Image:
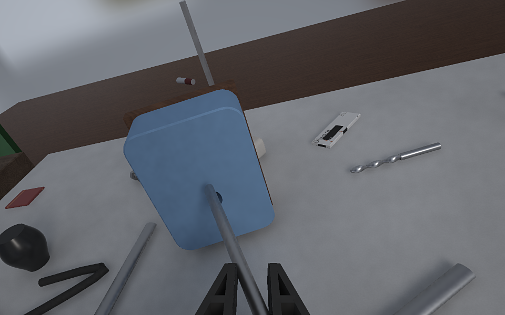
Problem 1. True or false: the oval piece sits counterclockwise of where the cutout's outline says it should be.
False.

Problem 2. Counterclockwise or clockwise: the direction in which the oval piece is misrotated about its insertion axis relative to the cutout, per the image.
clockwise

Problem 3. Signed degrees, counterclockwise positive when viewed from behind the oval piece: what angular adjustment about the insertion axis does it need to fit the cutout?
+15

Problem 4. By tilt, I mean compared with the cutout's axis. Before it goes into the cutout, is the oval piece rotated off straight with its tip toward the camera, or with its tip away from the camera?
It's rotated with its tip toward the camera.

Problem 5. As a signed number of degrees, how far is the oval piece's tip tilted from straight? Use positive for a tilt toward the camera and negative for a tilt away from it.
+2°

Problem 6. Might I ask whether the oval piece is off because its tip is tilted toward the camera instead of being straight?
Yes

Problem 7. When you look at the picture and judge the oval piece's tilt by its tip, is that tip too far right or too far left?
The tip is too far left.

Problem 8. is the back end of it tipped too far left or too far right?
right

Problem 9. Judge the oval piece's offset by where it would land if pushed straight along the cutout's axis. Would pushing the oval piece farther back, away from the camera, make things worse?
No

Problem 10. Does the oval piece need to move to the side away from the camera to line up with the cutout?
Yes

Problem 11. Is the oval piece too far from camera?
No

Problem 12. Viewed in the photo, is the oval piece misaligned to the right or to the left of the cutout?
Left

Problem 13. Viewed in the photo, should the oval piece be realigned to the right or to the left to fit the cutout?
Right

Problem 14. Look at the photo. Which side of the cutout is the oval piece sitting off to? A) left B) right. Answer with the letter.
A
